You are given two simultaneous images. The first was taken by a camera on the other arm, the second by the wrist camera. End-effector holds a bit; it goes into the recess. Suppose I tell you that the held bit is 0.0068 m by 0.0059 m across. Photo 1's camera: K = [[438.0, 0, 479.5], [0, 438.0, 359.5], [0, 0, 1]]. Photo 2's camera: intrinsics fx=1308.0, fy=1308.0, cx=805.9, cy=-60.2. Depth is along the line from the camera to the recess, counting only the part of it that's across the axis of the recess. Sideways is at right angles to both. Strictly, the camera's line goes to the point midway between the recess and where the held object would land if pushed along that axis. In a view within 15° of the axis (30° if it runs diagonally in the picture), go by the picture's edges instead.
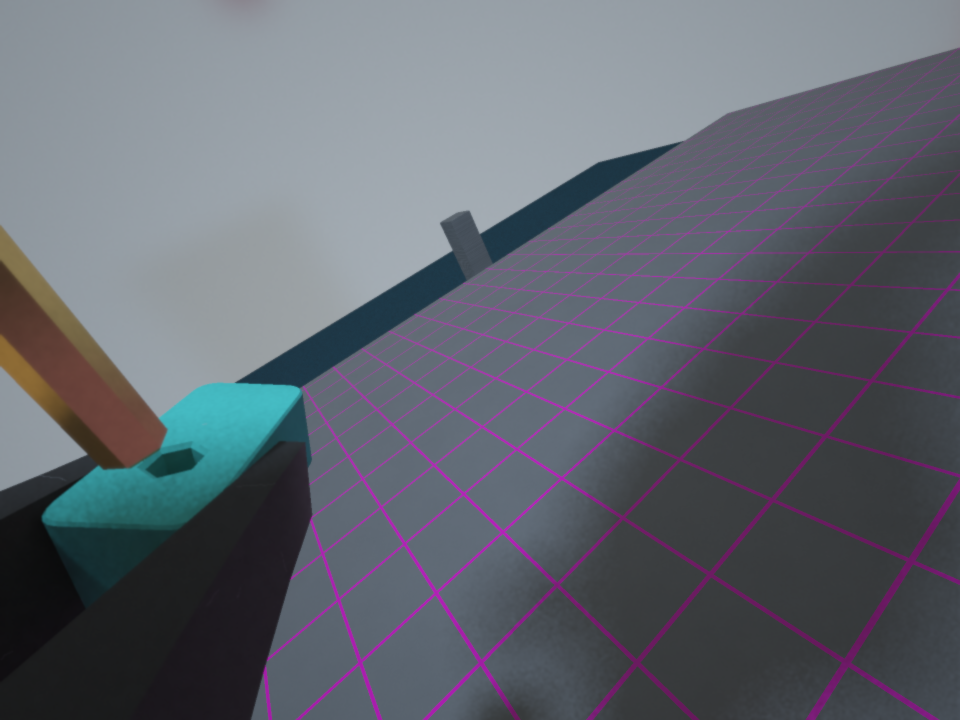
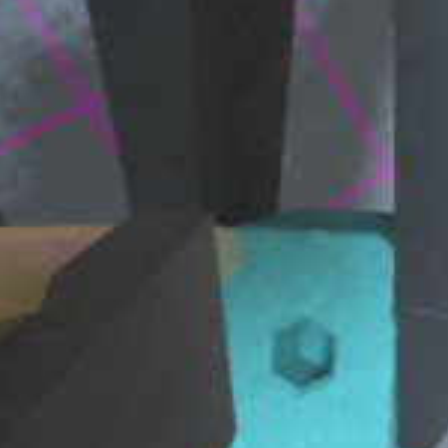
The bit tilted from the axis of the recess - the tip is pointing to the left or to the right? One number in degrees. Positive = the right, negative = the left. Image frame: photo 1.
17
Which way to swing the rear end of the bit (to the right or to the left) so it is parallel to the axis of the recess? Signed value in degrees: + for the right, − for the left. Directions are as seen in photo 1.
17
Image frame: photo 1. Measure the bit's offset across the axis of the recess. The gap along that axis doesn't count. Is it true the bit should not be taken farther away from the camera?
No
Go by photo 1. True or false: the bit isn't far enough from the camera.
True
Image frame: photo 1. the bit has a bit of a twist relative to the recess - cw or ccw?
ccw
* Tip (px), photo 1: [139, 451]
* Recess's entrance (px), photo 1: [174, 458]
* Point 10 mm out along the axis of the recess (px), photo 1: [156, 398]
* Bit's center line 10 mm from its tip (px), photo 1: [75, 381]
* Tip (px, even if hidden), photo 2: [207, 256]
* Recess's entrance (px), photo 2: [299, 355]
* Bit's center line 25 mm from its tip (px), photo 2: [154, 265]
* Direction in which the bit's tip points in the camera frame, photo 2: [-0.26, 0.20, 0.94]
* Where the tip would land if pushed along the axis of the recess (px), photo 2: [252, 240]
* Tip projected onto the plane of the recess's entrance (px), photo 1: [162, 519]
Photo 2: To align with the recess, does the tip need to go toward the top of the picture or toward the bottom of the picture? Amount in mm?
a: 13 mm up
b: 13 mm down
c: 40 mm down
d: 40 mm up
b
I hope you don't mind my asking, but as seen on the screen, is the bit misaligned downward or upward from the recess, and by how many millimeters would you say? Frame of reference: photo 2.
Upward, 13 mm
